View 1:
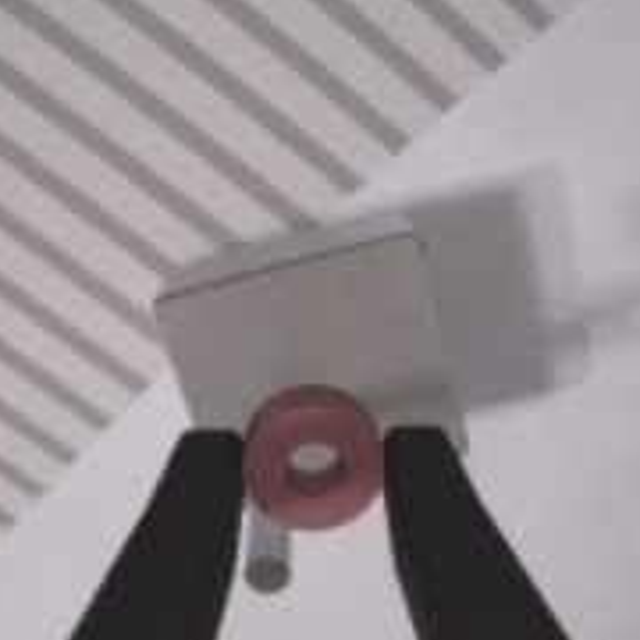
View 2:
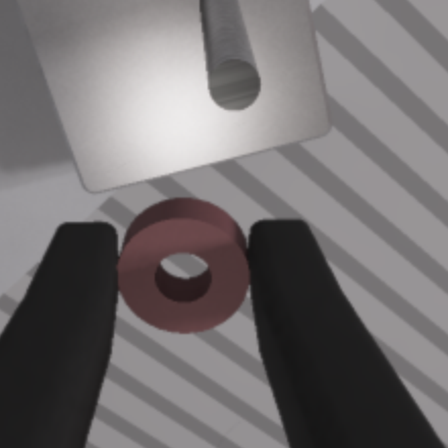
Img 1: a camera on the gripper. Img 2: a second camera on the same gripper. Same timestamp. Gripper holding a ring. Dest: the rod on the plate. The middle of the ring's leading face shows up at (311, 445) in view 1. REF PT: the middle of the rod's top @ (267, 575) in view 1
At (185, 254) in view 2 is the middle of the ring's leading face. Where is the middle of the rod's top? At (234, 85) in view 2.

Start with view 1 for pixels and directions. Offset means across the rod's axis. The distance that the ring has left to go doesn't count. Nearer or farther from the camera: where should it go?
farther
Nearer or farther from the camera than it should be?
nearer
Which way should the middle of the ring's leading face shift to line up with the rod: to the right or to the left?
left
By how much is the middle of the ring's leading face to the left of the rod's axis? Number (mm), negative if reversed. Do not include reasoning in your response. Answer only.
-5.9
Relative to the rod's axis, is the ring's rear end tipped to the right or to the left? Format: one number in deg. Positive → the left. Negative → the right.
-2.8
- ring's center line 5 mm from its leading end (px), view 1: (313, 462)
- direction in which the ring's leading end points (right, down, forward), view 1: [-0.10, -0.51, 0.85]
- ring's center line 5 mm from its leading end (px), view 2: (183, 270)
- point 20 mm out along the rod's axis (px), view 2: (244, 137)
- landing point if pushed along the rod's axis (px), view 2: (185, 242)
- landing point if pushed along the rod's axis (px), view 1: (311, 433)
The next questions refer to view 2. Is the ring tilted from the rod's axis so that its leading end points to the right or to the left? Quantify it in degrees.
right, 2.8 degrees
